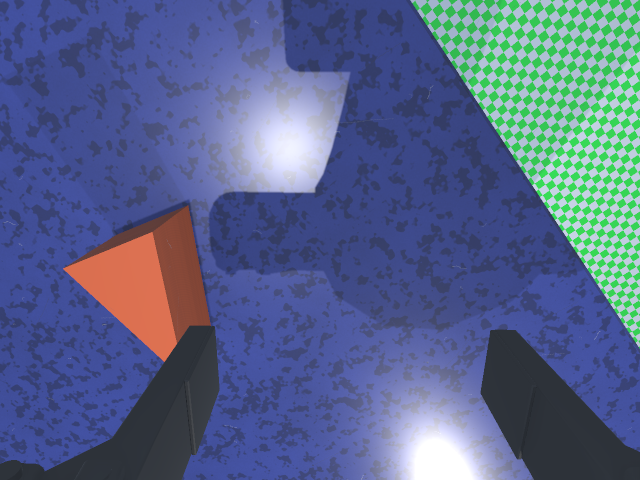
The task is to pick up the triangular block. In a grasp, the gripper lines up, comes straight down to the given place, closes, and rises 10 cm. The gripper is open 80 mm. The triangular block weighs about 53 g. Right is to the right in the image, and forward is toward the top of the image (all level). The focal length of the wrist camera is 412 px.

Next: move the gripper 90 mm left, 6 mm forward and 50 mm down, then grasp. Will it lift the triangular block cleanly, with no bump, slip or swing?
Yes

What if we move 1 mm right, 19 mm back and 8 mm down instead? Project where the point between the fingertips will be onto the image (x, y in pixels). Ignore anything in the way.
(352, 395)
